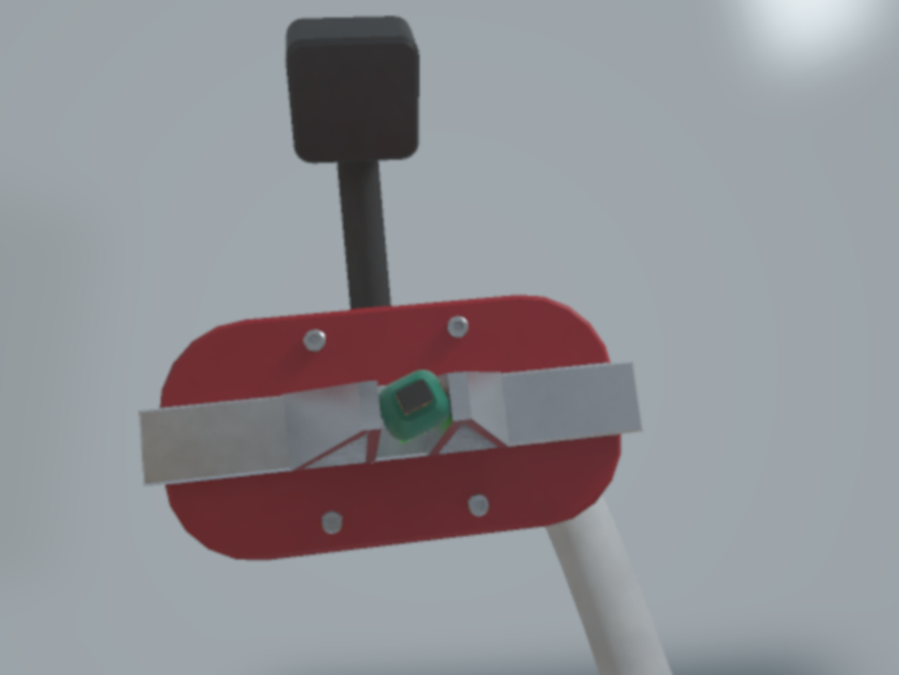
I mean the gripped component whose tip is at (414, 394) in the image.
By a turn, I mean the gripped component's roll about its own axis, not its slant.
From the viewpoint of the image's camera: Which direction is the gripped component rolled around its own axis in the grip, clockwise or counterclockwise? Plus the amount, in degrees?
21 degrees counterclockwise
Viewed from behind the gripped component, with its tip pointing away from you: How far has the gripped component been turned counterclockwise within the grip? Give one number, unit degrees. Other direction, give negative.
-21
